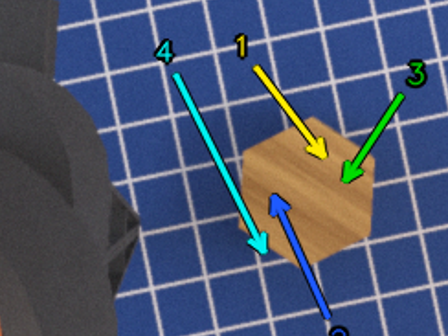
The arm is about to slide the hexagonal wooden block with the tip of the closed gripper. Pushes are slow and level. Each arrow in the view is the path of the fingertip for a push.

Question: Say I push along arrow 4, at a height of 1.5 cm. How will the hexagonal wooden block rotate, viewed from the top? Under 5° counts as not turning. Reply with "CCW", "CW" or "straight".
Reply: CCW
